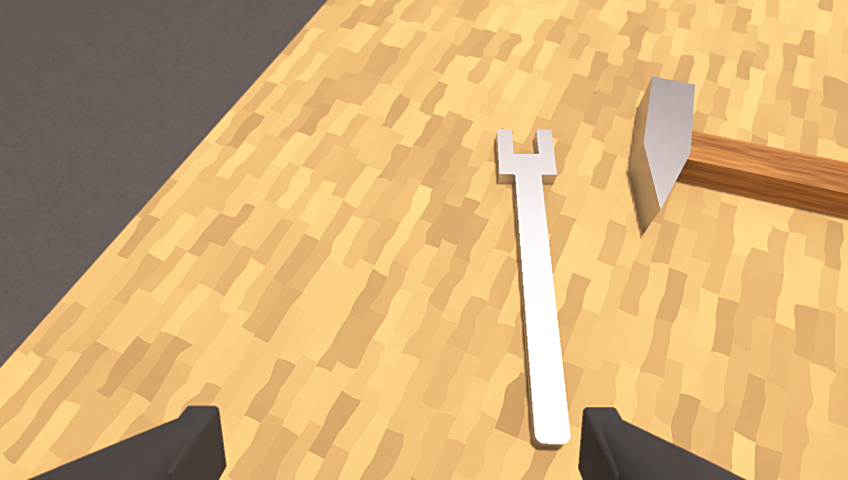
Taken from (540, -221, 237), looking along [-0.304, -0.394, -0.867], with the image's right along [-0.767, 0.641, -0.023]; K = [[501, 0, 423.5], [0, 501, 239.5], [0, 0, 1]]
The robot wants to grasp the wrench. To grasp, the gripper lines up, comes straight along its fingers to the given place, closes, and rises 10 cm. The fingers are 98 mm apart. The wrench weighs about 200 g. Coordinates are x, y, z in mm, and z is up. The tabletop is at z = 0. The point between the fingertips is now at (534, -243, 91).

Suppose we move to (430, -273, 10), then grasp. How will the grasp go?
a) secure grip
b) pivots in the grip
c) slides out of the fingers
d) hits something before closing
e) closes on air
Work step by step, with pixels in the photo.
Open fingertips: (438, 272) and (634, 271)
Their height above the table: 10 mm
Way in: clear.
The fingers overlap it by 6 mm from their tips.
Width at the pads: 14 mm
Once gripped, the pads press on it head-on.
Weight: about 200 g
Center of mass: (533, 249)
The pads can hold that.
Answer: a

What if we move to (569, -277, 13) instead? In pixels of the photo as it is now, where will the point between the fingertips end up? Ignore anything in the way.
(295, 458)

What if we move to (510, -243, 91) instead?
(464, 381)
